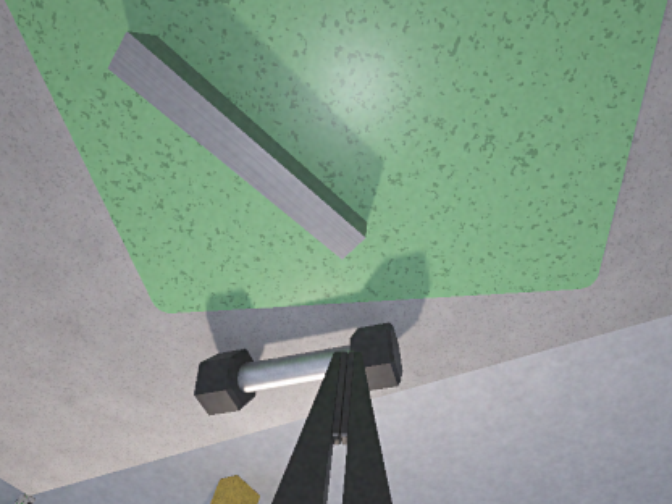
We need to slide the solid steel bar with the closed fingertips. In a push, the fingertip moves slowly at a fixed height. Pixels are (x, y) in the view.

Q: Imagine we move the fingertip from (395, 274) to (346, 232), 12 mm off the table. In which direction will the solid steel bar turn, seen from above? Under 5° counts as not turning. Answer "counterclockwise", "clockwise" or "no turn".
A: no turn
